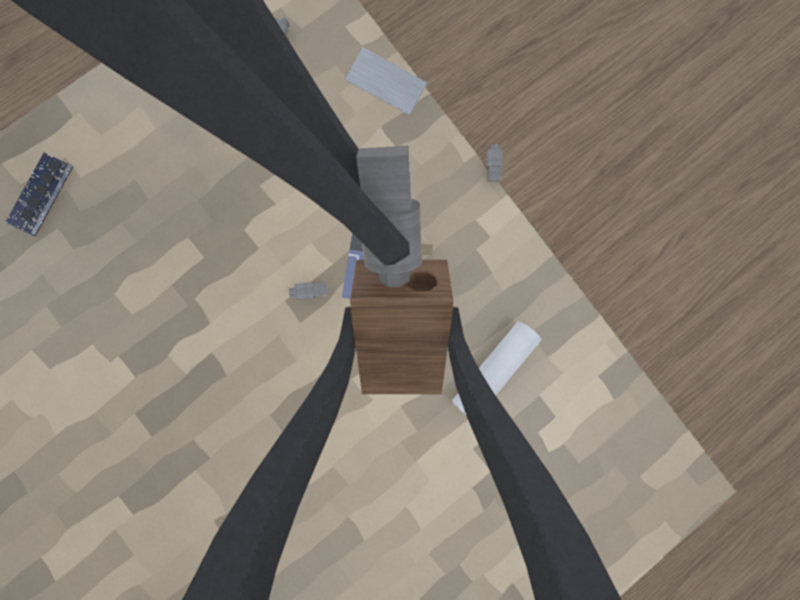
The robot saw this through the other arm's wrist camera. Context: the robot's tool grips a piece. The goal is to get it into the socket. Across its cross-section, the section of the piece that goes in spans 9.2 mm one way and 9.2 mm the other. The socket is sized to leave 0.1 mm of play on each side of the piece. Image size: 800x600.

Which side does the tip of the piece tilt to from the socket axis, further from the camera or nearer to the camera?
Nearer
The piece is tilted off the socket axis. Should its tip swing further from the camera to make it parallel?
Yes
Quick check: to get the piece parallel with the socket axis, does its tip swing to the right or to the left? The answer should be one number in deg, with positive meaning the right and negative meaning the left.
-4
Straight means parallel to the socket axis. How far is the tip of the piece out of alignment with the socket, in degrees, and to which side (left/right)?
4 degrees, right
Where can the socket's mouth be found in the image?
(421, 280)
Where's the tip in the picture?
(395, 278)
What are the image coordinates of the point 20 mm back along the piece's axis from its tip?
(389, 220)
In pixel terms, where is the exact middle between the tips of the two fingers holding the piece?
(401, 241)
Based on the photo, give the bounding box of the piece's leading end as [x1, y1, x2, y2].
[380, 270, 408, 287]
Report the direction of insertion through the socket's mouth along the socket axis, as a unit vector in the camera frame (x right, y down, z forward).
[0.00, 0.74, 0.67]
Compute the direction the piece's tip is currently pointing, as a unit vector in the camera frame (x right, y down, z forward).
[0.06, 0.77, 0.63]
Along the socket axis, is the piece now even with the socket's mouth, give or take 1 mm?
Yes
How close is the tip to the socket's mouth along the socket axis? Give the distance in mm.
0.5 mm
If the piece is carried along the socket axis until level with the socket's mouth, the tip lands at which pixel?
(395, 279)
